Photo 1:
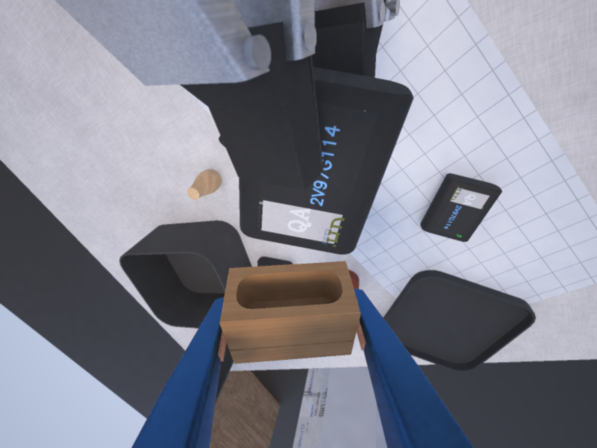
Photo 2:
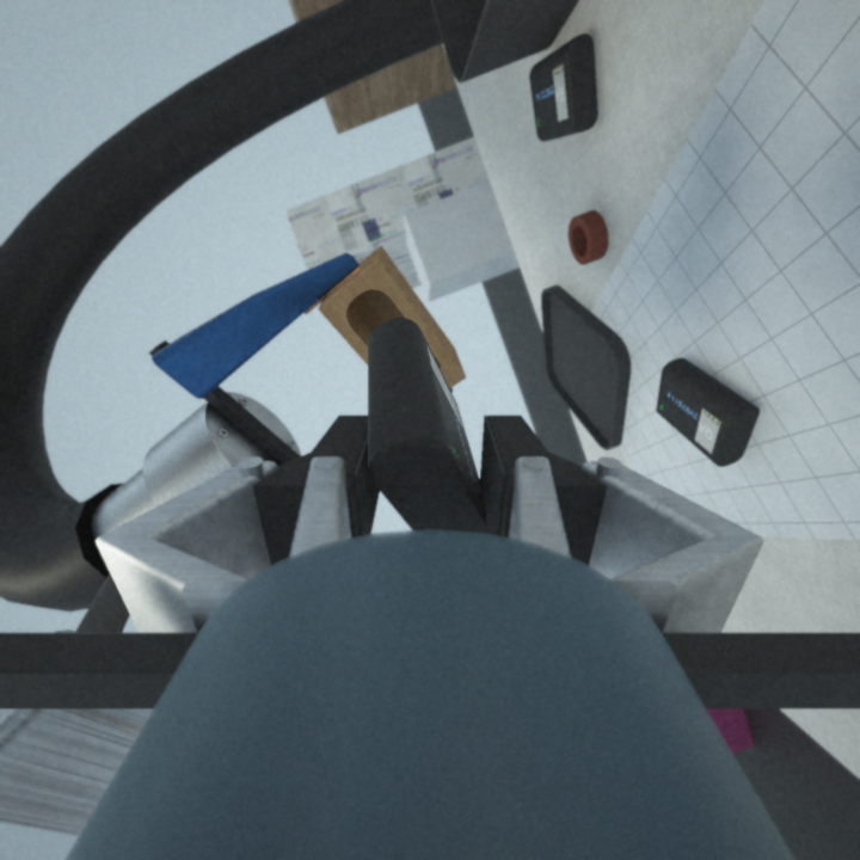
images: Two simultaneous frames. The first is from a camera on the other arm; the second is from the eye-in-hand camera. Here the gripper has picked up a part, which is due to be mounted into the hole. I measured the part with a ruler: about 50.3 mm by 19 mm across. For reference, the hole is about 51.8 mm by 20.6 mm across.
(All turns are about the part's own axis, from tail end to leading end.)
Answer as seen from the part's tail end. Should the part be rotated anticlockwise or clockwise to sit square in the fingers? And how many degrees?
23 deg clockwise
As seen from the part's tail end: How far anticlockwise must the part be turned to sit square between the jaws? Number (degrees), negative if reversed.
-23
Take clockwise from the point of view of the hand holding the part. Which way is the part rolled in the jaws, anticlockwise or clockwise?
Anticlockwise
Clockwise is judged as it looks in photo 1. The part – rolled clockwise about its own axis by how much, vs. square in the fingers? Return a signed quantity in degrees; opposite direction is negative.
-23
